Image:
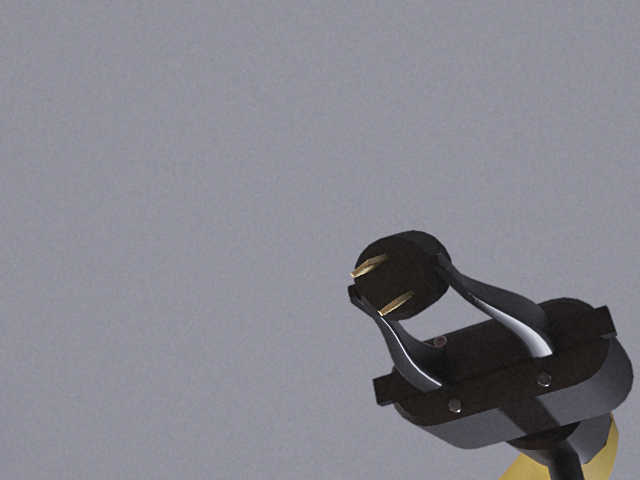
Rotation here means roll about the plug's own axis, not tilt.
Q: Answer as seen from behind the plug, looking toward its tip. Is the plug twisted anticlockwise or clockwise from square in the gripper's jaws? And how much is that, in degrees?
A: clockwise, 17°

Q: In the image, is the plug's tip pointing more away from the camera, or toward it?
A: toward

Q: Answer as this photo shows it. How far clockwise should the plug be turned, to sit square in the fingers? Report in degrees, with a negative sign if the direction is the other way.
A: 17

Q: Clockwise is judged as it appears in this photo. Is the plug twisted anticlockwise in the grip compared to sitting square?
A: yes

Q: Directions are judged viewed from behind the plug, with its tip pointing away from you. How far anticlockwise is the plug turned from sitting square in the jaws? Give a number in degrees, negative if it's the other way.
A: -17
